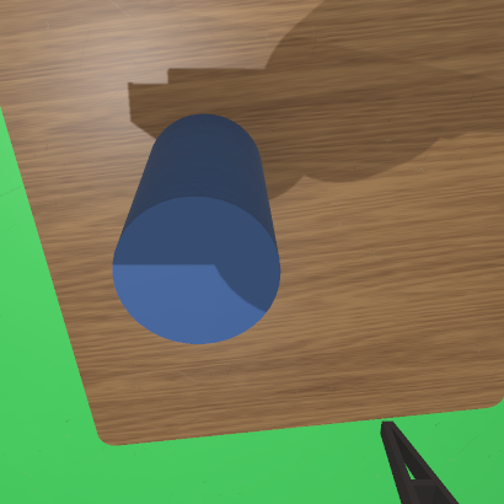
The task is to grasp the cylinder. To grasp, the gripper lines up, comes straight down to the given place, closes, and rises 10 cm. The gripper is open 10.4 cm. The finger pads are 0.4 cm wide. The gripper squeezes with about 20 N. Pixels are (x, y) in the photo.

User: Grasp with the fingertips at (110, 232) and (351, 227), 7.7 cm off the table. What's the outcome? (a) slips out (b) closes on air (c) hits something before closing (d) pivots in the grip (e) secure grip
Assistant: e
